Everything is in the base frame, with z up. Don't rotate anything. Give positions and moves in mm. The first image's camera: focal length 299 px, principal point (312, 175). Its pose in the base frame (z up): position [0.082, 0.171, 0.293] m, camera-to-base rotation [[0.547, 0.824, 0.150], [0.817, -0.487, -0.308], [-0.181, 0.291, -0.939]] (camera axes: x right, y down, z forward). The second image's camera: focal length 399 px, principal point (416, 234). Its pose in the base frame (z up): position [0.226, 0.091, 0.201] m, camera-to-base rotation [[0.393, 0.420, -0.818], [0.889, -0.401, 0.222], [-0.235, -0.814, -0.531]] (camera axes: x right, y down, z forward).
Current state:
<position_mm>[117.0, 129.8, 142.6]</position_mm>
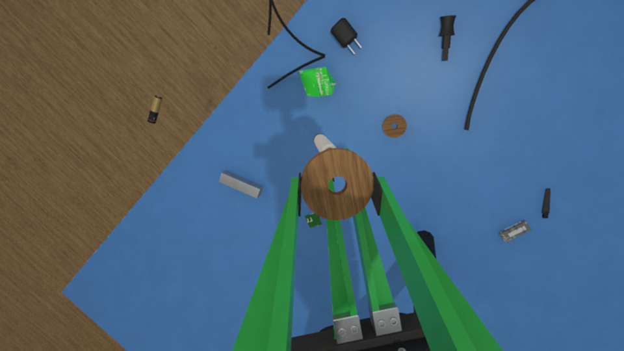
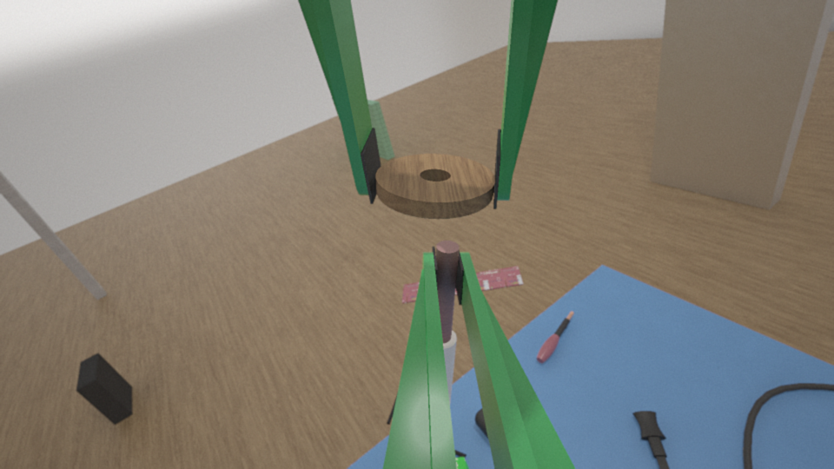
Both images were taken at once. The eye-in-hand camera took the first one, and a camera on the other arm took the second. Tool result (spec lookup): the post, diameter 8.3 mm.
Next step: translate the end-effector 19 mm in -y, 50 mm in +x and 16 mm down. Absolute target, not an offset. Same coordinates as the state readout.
[167.0, 110.8, 126.6]
